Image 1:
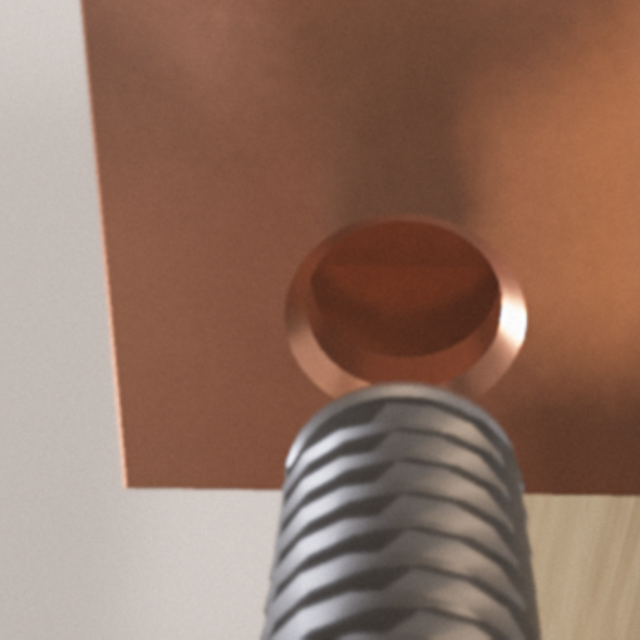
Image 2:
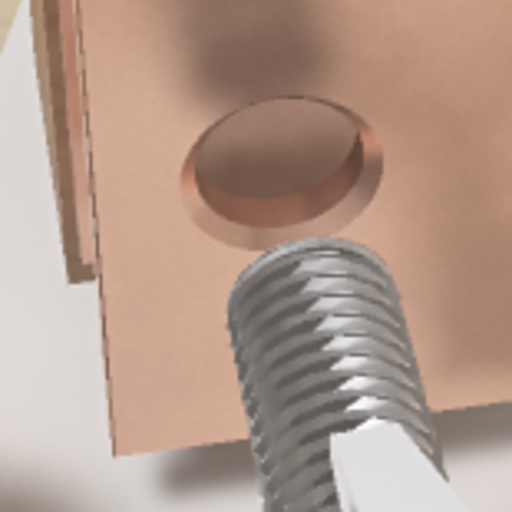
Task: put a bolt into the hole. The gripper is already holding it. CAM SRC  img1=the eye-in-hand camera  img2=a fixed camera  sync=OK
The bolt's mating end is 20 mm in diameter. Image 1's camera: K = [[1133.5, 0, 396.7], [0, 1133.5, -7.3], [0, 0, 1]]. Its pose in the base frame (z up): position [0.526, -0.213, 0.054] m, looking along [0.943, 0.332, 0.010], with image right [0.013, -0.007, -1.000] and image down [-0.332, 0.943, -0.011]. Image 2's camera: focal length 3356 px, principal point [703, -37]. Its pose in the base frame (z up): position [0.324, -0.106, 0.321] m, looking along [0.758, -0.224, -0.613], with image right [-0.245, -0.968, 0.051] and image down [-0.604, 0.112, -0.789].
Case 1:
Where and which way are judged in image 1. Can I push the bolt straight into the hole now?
Yes. It's lined up and straight, so push it straight in.
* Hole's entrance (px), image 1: [404, 319]
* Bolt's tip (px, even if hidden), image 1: [402, 472]
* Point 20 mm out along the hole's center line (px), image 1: [402, 462]
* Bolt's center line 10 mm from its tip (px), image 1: [401, 569]
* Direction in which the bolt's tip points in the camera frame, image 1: [0.01, -0.33, 0.94]
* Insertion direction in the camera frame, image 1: [0.01, -0.33, 0.94]
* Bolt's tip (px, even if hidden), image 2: [310, 296]
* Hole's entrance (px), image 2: [282, 175]
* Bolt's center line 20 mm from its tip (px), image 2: [338, 420]
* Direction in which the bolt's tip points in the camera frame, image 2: [-0.25, -0.60, 0.76]
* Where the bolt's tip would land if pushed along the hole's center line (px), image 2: [282, 175]
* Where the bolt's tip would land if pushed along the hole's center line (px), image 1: [404, 319]
